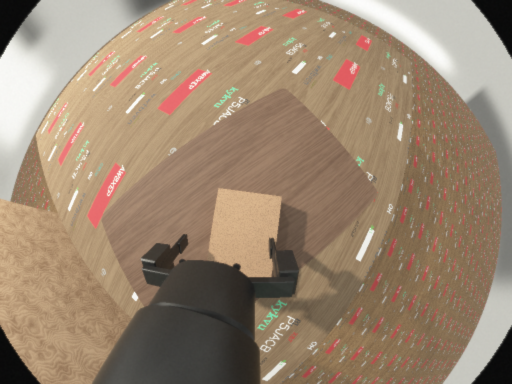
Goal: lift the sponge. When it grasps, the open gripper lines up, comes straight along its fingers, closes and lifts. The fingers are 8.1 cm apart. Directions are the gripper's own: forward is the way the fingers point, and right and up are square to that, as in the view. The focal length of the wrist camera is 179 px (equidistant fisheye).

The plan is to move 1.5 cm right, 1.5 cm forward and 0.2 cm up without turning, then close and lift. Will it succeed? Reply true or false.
true

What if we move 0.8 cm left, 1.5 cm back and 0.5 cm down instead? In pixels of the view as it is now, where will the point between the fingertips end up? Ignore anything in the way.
(216, 253)

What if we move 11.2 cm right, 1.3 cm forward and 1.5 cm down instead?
(330, 246)
